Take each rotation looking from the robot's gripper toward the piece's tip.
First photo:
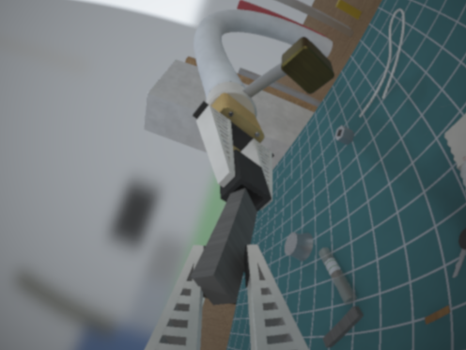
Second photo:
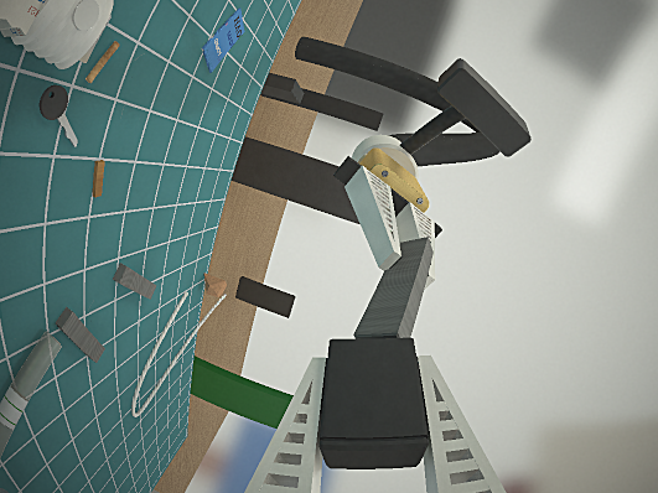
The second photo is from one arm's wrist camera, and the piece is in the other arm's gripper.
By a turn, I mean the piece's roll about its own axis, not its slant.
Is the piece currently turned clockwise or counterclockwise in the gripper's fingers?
counterclockwise
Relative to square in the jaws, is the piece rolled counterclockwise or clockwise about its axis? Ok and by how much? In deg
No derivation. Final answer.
27.3 deg counterclockwise
